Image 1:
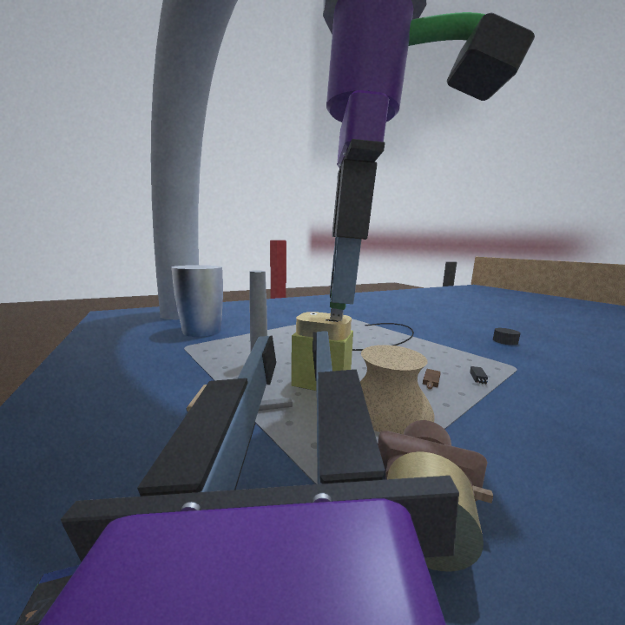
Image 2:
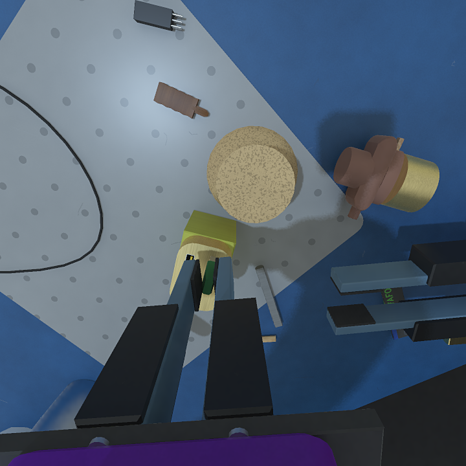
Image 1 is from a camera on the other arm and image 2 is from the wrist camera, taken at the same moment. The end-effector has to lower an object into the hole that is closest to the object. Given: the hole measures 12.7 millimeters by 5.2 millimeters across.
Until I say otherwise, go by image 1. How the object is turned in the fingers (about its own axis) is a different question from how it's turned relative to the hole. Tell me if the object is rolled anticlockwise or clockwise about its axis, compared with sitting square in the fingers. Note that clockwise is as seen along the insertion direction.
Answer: Clockwise

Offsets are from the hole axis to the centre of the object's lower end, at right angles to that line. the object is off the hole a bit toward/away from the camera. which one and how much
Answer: away, 1 mm

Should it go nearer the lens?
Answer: Yes
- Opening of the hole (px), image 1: [331, 320]
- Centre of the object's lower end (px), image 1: [336, 319]
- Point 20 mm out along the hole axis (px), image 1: [332, 300]
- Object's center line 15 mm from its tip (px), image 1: [337, 305]
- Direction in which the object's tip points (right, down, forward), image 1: [-0.09, 0.96, 0.26]
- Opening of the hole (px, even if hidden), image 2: [213, 268]
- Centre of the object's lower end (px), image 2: [211, 263]
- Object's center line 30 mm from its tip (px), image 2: [208, 283]
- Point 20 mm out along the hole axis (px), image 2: [211, 283]
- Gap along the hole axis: 1 mm
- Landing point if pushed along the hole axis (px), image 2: [211, 263]
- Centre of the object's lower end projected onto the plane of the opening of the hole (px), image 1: [336, 320]

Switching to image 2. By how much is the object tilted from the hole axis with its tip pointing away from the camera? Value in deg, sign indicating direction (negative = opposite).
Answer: 4

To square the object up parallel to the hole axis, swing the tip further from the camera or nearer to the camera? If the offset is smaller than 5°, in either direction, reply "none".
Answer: none
